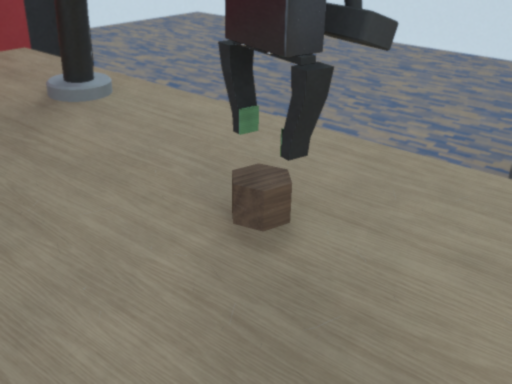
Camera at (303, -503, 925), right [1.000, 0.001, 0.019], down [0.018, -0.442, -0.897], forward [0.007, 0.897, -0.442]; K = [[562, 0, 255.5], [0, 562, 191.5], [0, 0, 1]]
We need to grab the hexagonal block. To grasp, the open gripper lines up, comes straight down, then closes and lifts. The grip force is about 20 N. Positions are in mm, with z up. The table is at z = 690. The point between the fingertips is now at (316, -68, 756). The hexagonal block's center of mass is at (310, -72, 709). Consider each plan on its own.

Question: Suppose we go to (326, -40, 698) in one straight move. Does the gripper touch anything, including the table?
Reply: Yes

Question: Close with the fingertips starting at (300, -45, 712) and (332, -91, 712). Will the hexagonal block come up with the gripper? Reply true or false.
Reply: true

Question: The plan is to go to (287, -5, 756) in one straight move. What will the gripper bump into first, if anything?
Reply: Nothing

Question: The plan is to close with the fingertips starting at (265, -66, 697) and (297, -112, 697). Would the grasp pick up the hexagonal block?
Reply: No.

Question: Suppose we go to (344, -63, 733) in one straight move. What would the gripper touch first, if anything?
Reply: Nothing

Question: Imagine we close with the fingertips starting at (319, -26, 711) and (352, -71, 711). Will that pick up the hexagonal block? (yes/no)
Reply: no

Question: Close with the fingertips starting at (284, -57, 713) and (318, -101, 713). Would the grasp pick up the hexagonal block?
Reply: Yes

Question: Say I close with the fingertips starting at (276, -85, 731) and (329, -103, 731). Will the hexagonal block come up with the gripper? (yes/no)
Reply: no

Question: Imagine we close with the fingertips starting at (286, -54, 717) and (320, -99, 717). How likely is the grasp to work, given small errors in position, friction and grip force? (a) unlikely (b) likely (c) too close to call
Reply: b
